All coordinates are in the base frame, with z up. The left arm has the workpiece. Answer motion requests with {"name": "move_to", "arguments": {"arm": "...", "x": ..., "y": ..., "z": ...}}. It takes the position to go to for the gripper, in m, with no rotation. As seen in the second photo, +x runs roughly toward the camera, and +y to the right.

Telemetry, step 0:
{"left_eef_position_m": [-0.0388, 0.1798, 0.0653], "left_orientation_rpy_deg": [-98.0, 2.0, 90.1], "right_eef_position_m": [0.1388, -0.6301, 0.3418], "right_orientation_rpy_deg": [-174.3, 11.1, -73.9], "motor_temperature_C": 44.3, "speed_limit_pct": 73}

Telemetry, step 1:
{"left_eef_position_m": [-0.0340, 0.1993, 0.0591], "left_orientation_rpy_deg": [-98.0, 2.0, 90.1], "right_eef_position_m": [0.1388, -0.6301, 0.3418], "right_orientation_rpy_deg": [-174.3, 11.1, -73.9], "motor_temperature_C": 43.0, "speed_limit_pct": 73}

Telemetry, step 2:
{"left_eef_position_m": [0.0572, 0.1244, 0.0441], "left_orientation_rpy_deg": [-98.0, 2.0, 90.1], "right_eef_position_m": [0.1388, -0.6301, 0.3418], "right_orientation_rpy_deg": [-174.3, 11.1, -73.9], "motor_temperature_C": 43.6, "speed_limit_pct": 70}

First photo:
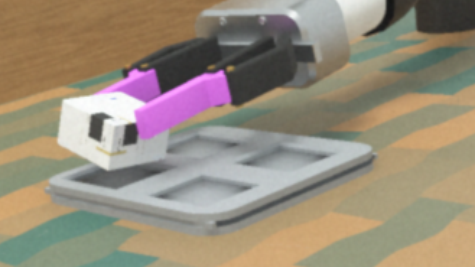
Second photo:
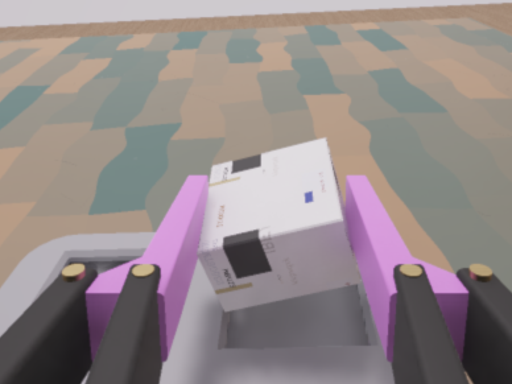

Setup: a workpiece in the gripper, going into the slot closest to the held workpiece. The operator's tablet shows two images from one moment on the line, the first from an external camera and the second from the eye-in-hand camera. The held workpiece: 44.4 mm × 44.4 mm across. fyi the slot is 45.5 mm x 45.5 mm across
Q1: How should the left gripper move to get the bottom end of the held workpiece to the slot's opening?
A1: {"name": "move_to", "arguments": {"arm": "left", "x": 0.0625, "y": 0.1258, "z": 0.0301}}
